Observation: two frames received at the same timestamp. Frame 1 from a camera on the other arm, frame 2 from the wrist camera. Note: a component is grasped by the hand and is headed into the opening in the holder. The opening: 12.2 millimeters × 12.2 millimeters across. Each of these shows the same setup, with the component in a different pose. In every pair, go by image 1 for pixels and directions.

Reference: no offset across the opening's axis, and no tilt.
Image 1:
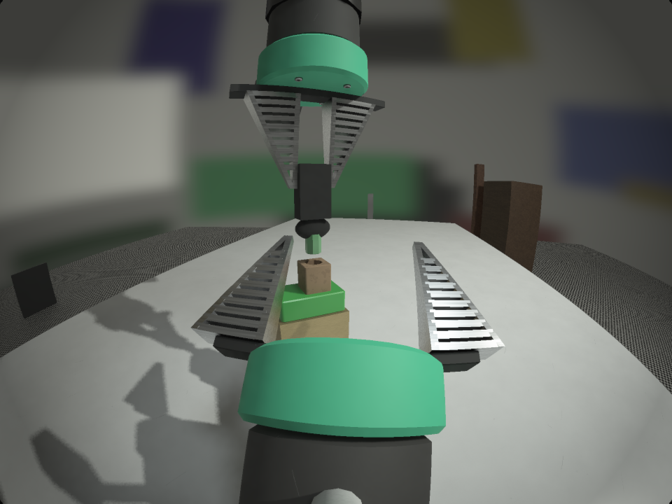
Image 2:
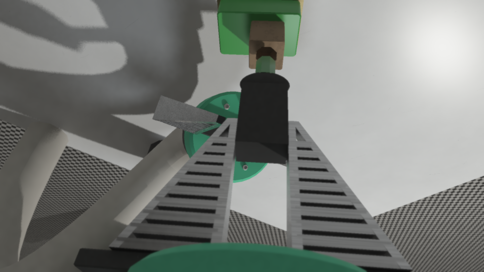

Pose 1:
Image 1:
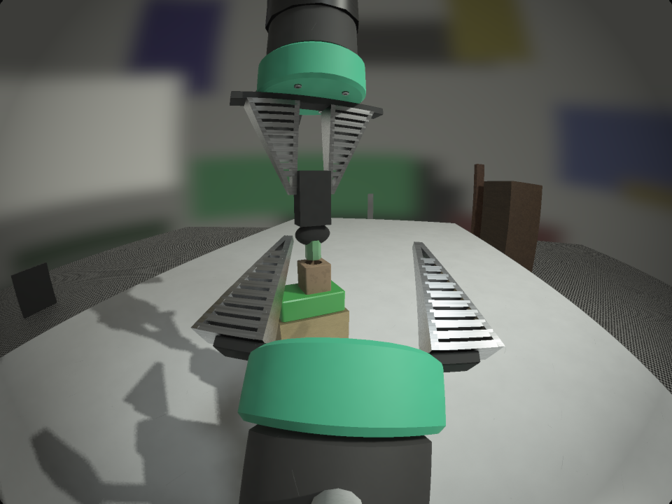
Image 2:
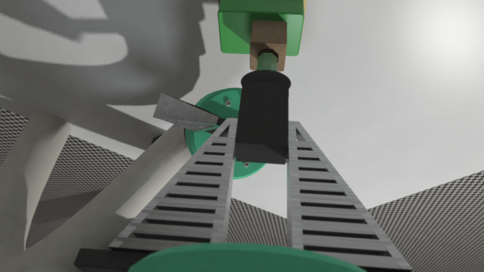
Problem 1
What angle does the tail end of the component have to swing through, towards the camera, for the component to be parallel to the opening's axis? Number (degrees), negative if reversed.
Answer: 0
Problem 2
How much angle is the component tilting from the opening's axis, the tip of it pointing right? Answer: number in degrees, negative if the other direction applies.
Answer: 0
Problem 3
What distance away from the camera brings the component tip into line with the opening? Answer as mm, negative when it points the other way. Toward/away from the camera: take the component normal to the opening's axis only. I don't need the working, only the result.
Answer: -0.4
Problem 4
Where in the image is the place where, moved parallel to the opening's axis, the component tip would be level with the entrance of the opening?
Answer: x=313, y=262

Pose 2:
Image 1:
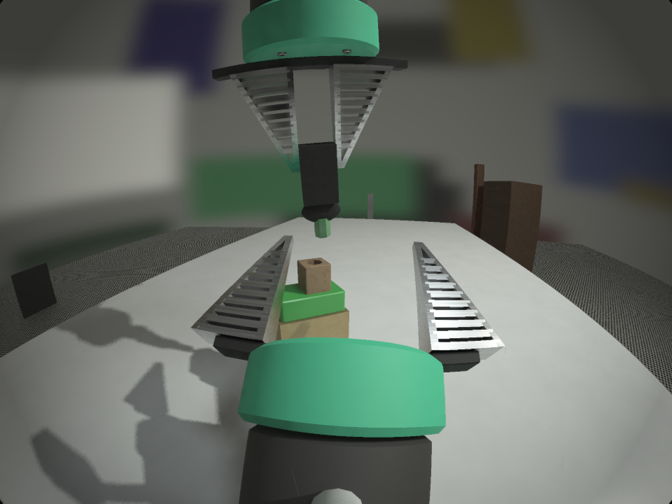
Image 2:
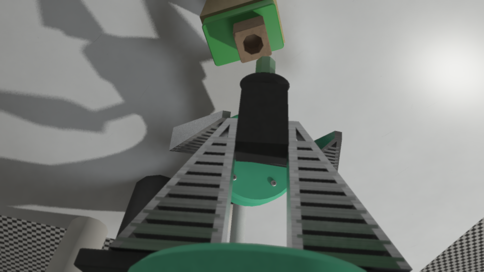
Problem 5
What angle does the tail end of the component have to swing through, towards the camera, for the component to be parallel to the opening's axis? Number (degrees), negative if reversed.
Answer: -16
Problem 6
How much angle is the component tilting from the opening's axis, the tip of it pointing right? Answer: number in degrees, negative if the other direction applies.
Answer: 4
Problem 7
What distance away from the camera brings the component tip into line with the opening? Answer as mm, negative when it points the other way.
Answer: 3.5
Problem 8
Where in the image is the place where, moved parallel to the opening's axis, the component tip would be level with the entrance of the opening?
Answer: x=323, y=263

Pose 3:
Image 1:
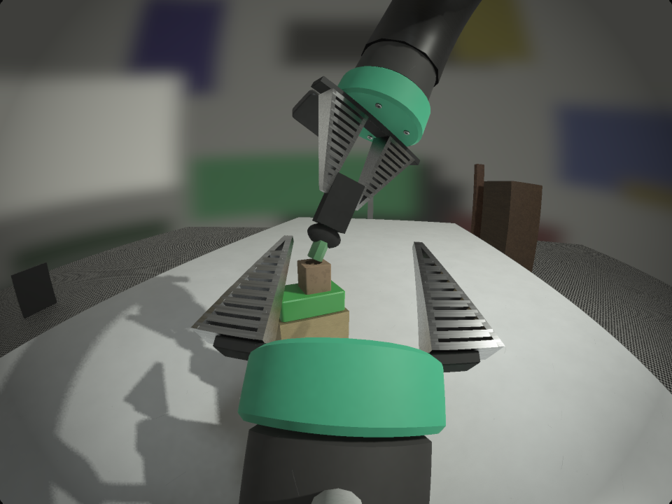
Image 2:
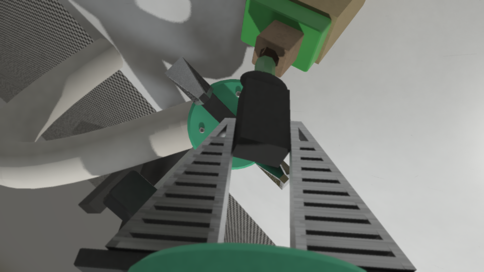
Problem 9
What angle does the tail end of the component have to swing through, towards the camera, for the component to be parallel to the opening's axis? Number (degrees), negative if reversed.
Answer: 12
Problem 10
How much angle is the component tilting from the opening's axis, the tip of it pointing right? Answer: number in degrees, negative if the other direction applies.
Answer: -24
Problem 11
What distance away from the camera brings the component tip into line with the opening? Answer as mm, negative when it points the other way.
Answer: 2.4
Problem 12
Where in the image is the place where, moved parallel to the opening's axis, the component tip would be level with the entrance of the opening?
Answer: x=314, y=263

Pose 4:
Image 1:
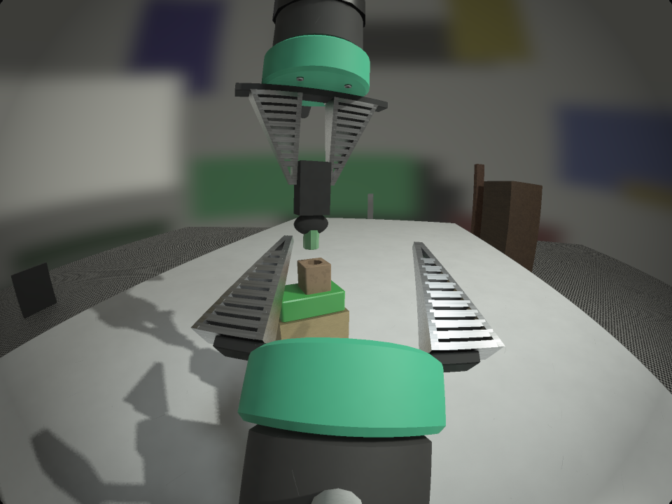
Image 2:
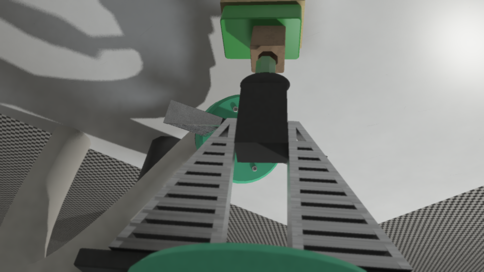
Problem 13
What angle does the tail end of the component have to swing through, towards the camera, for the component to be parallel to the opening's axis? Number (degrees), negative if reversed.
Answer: 1
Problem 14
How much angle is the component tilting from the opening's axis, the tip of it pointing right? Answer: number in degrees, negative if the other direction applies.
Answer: -2
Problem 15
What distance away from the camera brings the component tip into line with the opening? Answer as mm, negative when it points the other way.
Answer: -4.2
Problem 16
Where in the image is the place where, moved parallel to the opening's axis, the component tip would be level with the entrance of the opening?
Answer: x=311, y=260
